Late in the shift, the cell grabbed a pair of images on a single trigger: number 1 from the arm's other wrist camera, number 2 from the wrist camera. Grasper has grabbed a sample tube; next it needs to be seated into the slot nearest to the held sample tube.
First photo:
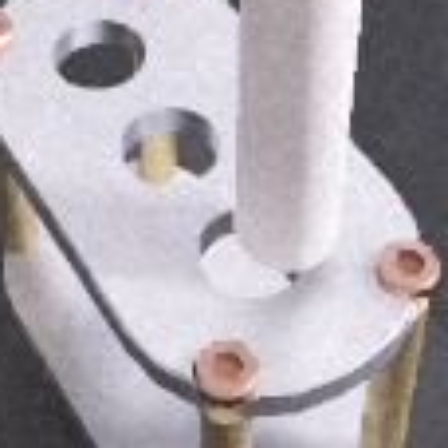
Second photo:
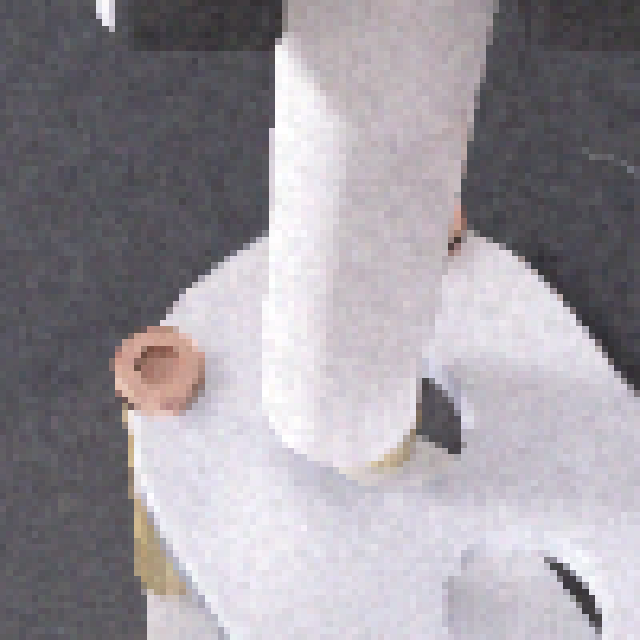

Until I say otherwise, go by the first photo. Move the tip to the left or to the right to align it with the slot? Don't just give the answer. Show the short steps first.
Tip at (285, 233), slot at (251, 251)
Gap along the axis ≈ 2.7 mm
Pushed straight in, it lands at (284, 249)
Its miss has a component of 33.7 px to the right
Scale that way ≈ 10.03 px/mm
Offset = 33.7 / 10.03 = 3.4 mm
=> left
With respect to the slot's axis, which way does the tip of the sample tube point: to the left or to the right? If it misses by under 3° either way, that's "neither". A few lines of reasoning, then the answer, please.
Tip at (285, 233)
20 mm back along its center line: (294, 96)
If it were straight, that would be at (293, 96)
The difference has a component of 1.0 px to the right
At about 11.29 px/mm, that's 1.0 / 11.29 = 0.1 mm
Its upper end leans asin(0.1 / 20) = 0° that way
=> neither
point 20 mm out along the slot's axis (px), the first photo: (254, 118)
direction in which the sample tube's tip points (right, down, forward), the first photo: [0.00, 0.74, 0.68]
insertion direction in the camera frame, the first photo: [0.00, 0.73, 0.68]
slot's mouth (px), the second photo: (389, 413)
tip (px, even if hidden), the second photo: (340, 399)
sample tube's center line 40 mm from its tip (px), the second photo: (376, 80)
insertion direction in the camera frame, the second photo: [0.00, 0.48, 0.88]
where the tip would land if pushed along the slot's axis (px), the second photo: (338, 416)
